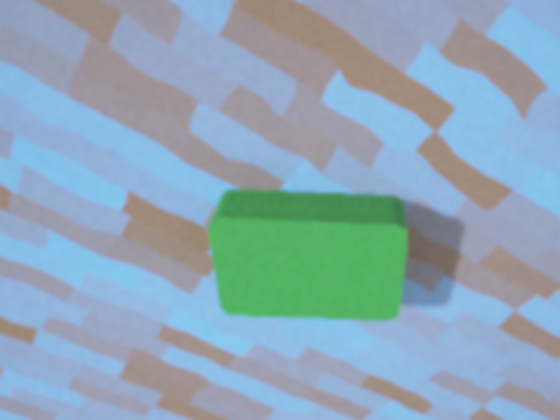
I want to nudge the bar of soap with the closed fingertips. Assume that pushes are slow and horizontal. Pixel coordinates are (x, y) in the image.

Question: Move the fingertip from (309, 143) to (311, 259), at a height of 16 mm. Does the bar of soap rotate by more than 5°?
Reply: No
